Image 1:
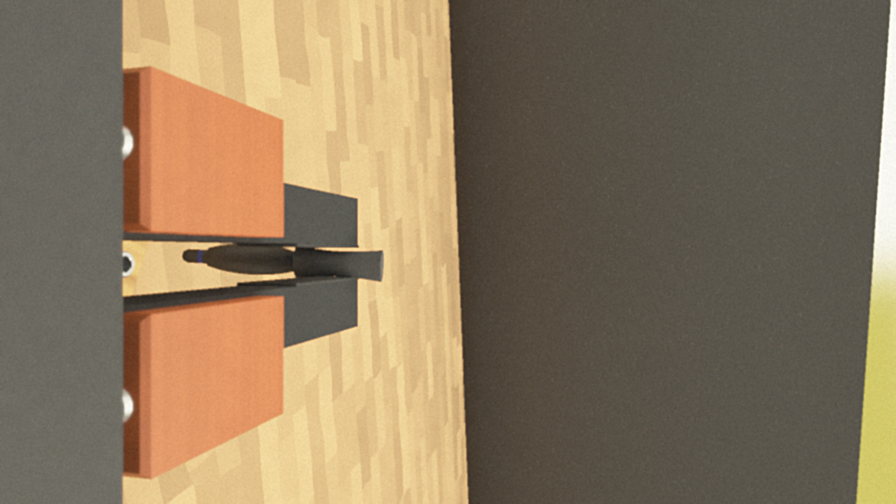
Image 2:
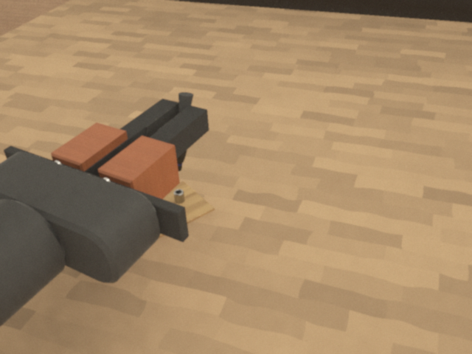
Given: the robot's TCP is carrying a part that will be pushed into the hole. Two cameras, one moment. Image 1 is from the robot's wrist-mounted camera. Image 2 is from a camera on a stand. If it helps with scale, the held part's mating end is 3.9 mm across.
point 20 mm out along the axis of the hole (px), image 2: (175, 168)
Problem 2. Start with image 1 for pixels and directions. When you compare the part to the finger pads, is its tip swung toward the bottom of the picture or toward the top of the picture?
up
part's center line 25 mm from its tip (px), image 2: (182, 136)
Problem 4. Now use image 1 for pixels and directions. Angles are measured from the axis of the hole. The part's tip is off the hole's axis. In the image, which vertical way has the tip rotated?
Up
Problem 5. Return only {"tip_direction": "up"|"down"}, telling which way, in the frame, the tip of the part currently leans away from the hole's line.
{"tip_direction": "up"}
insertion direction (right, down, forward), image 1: [-0.97, 0.00, 0.25]
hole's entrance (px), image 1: (125, 264)
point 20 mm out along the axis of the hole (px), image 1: (189, 264)
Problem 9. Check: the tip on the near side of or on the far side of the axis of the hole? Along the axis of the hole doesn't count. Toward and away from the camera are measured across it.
far side
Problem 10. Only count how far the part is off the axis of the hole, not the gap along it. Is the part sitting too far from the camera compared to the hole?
Yes
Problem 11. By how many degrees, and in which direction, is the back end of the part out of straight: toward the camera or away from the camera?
15°, away from the camera
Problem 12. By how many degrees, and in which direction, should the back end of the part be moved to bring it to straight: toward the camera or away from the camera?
15°, toward the camera
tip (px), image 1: (184, 255)
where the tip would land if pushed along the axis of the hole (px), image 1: (142, 255)
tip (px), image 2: (178, 170)
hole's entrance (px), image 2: (178, 191)
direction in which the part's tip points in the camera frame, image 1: [-1.00, -0.05, -0.01]
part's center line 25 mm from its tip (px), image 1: (275, 260)
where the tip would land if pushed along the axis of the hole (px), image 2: (180, 186)
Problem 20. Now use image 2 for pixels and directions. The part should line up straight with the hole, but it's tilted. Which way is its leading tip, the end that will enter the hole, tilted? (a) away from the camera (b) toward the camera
b
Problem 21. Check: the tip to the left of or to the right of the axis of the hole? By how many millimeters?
2.2 mm right
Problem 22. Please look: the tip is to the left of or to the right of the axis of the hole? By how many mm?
2.2 mm right
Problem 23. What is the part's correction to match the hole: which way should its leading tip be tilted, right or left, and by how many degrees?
Right, 12 degrees
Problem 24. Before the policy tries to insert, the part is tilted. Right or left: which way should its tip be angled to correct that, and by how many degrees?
Right, 12 degrees
